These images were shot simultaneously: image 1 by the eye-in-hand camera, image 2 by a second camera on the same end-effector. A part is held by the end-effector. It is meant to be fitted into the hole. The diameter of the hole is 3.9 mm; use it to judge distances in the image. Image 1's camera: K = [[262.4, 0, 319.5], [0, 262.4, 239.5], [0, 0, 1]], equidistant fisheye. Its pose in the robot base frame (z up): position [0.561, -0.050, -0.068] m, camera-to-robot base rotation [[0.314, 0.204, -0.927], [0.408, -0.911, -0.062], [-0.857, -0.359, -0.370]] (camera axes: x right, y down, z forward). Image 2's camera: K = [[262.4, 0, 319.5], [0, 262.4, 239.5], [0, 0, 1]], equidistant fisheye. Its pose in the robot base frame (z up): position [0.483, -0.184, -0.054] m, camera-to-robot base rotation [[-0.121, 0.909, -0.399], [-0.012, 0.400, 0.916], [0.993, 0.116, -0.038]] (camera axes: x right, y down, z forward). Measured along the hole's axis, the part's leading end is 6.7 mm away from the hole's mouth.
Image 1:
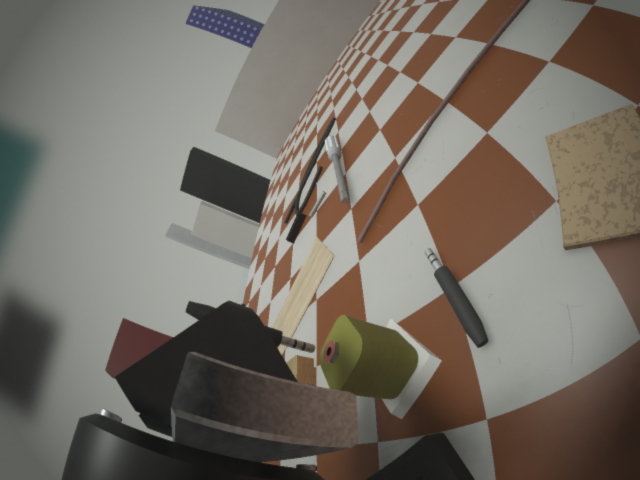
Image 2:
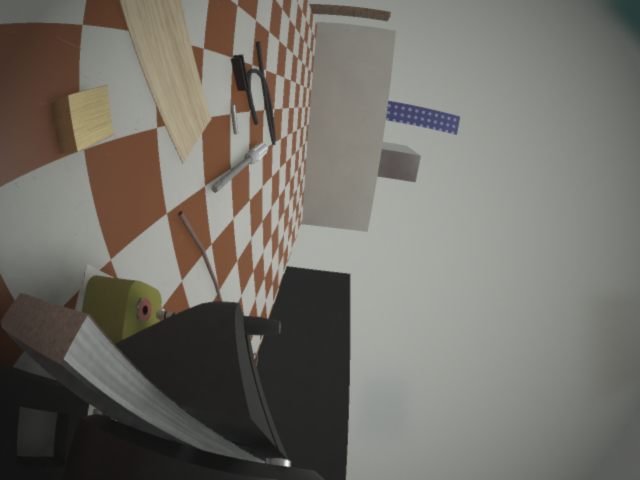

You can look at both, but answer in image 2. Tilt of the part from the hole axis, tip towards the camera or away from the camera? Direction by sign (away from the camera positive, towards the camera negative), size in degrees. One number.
0

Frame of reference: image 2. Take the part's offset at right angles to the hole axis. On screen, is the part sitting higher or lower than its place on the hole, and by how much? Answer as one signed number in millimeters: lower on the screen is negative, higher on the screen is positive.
-1 mm
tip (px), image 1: [313, 349]
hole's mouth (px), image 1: [328, 351]
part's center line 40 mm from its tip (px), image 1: [210, 315]
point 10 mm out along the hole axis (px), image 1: [305, 345]
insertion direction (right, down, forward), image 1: [0.89, 0.38, 0.27]
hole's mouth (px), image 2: [145, 310]
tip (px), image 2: [157, 314]
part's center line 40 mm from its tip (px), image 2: [254, 325]
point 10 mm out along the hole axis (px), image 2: [164, 313]
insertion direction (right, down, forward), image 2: [-1.00, -0.02, 0.00]
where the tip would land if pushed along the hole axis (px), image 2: [144, 312]
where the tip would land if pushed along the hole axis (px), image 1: [329, 353]
